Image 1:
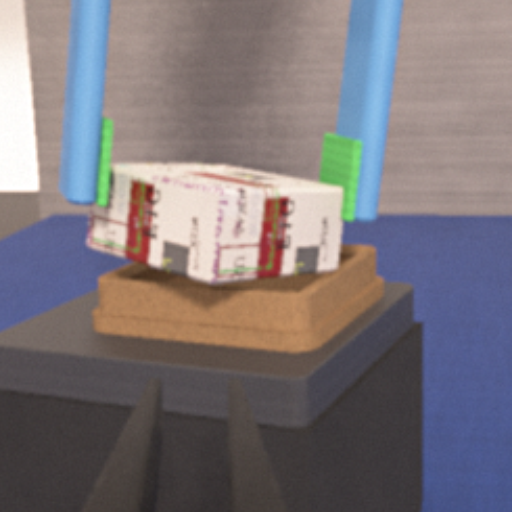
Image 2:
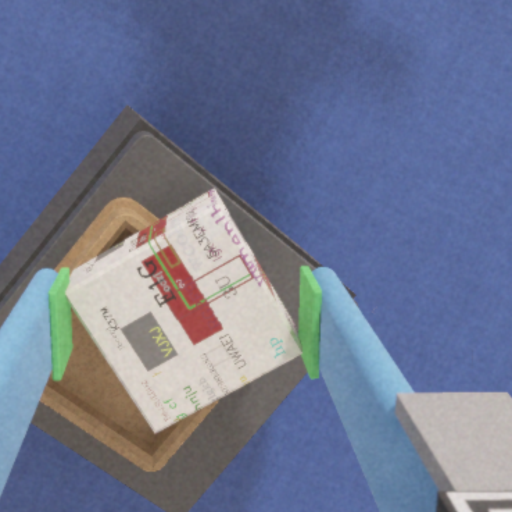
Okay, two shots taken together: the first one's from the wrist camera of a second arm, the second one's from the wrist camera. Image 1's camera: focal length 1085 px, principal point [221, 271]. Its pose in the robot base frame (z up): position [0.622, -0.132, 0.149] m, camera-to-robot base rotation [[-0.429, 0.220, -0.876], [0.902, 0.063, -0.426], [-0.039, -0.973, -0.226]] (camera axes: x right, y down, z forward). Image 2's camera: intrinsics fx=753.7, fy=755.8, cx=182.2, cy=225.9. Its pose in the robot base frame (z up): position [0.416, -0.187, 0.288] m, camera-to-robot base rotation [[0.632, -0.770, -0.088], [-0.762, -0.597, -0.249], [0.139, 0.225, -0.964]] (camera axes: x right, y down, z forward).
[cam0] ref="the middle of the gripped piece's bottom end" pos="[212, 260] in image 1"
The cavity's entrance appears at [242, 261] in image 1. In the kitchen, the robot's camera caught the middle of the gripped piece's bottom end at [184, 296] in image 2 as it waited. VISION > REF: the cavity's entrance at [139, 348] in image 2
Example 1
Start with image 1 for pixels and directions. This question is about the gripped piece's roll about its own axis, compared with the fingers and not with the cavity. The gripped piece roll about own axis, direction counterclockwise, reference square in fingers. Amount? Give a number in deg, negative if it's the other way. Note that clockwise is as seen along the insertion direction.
30

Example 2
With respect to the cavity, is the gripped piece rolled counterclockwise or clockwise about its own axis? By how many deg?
20° clockwise

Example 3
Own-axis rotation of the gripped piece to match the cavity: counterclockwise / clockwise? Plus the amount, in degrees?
20° counterclockwise

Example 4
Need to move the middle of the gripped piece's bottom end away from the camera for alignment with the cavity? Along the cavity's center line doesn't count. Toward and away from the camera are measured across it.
Yes

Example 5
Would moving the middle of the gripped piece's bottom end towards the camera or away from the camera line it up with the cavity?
Away

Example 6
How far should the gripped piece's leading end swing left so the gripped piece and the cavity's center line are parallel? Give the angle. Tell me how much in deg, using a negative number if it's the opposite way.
-8

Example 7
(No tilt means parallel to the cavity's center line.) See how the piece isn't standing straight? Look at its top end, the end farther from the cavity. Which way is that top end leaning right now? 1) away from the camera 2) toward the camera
1

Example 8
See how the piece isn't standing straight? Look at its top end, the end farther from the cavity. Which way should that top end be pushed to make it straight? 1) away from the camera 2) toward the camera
2
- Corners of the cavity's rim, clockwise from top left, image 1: [114, 276], [200, 238], [360, 247], [294, 289]
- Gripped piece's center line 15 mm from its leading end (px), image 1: [217, 201]
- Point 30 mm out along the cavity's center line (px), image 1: [238, 150]
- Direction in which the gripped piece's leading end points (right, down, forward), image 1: [-0.10, 0.98, 0.19]
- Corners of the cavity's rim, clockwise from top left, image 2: [126, 229], [260, 331], [152, 459], [14, 366]
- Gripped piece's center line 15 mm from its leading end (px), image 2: [184, 315]
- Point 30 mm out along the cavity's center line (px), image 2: [149, 395]
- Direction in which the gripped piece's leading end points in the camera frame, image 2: [0.00, -0.23, 0.97]
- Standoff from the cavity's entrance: 0.50 cm
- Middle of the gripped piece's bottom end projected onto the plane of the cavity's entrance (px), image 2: [182, 290]
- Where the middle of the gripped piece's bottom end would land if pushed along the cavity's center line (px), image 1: [212, 279]
